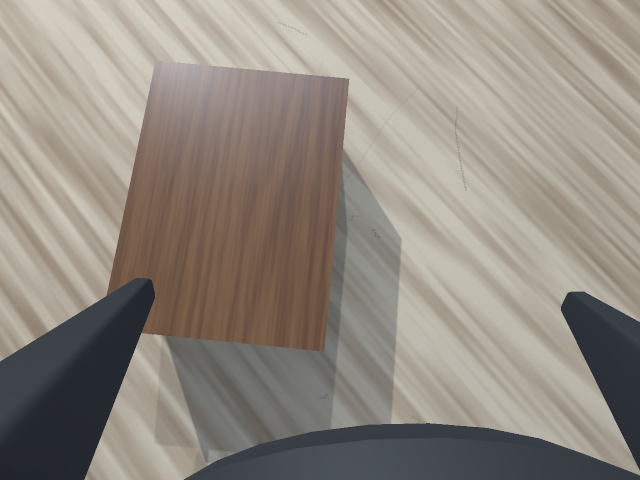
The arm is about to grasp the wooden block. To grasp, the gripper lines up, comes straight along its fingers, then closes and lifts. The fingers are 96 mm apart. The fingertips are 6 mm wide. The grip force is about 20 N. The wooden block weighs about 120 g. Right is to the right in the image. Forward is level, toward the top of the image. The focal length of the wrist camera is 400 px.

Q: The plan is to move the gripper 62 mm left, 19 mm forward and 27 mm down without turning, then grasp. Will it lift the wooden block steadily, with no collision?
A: No.

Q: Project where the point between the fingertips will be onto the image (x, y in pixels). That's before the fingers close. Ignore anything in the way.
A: (146, 239)

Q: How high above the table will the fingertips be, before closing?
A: 29 mm

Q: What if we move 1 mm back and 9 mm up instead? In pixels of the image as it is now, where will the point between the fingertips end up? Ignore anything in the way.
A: (363, 294)

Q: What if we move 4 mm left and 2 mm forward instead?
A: (342, 284)

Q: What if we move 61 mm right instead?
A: (619, 293)

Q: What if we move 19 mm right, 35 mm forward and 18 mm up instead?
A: (457, 120)
